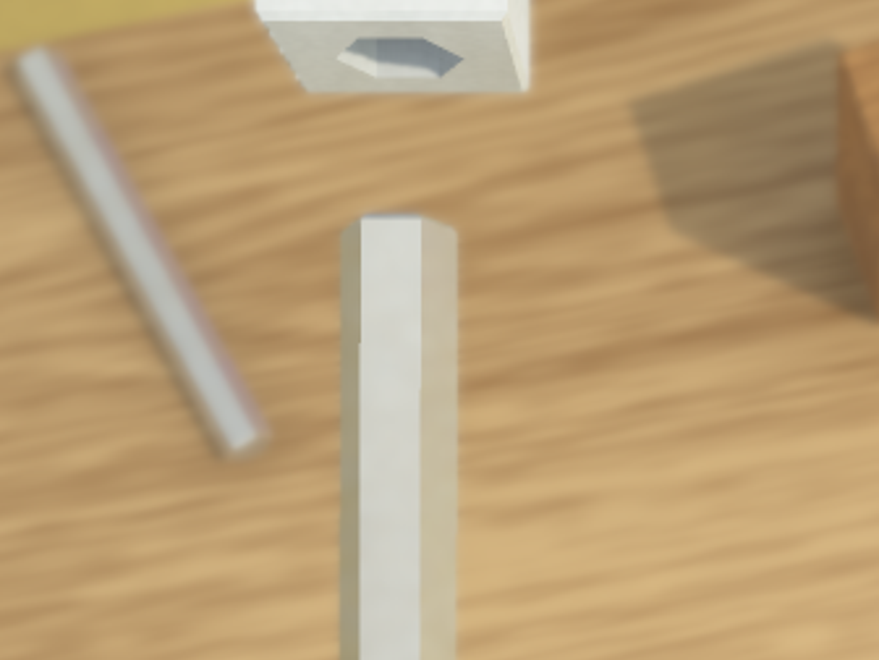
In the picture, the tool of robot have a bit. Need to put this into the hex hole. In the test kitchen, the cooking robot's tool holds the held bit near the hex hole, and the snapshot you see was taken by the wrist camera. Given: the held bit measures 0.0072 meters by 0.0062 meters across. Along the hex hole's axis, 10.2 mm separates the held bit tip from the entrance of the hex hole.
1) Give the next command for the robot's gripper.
It's lined up and straight, so push it straight in.
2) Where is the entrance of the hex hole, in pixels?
[399, 58]
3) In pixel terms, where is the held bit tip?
[399, 225]
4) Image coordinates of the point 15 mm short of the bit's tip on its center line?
[398, 471]
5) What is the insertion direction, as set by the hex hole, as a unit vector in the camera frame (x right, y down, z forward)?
[0.00, -1.00, 0.02]
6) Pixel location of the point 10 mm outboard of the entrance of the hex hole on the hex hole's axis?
[399, 222]
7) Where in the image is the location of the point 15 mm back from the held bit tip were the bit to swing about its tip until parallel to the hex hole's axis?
[398, 471]
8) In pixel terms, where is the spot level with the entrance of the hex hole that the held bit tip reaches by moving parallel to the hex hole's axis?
[399, 58]
